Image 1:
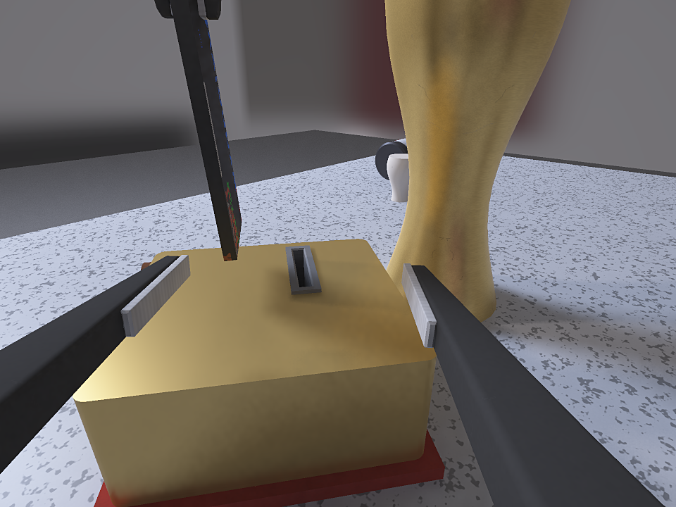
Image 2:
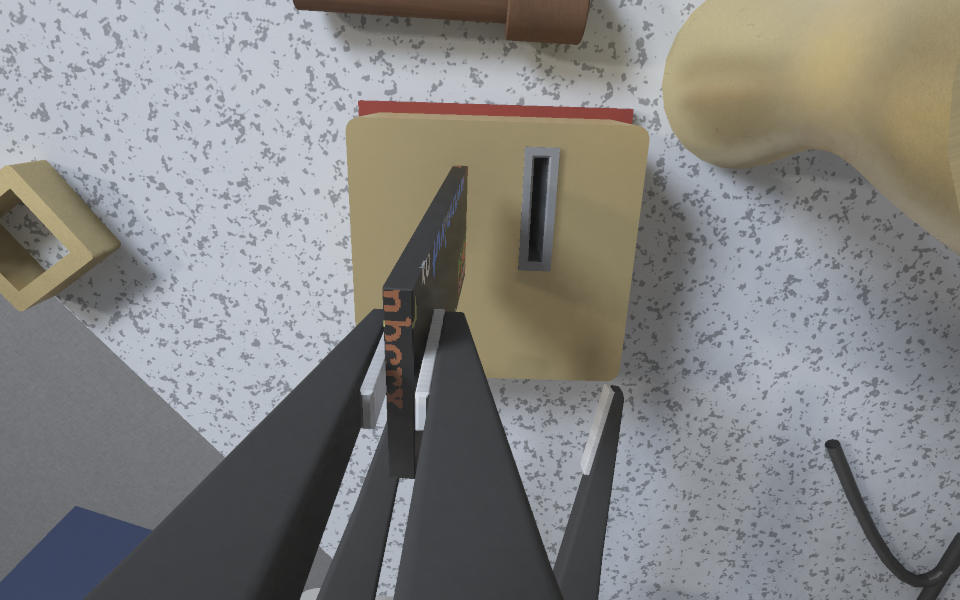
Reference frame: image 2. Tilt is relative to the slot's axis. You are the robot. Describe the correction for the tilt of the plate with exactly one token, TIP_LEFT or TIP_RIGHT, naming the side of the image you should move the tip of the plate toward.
TIP_LEFT
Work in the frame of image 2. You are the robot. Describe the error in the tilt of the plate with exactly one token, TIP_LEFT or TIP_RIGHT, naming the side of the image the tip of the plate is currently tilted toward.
TIP_RIGHT
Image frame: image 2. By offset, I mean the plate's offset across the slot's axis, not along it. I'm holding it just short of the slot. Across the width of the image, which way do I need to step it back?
To the right.
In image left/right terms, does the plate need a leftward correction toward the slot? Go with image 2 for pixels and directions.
No
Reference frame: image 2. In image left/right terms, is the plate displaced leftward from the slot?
Yes
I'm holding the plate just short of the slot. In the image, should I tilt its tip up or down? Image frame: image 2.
Down
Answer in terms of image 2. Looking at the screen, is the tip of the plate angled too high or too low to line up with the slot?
Too high
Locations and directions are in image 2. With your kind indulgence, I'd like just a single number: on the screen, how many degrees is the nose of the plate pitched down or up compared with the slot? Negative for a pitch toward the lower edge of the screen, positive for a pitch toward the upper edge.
+3°
